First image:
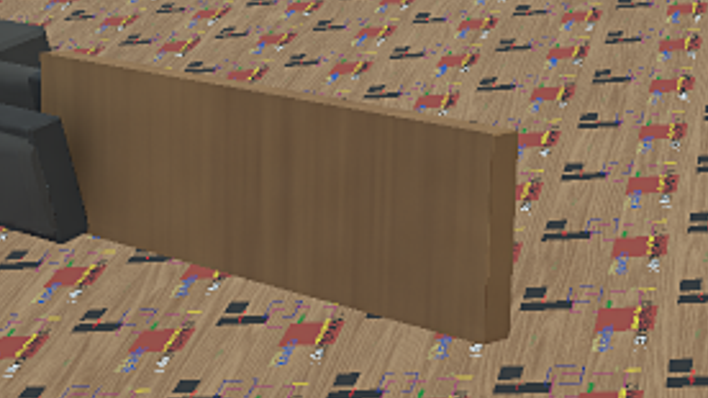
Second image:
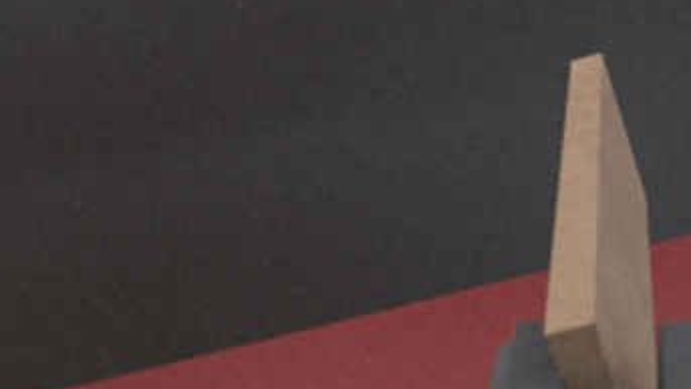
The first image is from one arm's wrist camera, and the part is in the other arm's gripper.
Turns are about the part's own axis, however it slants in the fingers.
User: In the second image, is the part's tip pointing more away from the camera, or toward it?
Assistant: Away
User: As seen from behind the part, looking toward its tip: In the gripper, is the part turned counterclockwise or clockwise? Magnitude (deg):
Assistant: 16.2 deg counterclockwise
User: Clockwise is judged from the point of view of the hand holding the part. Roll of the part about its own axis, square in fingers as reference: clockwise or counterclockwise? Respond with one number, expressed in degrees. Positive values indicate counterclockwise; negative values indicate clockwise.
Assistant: 16.2
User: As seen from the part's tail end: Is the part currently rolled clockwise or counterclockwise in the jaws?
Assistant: Counterclockwise
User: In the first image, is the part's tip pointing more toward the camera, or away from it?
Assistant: Toward
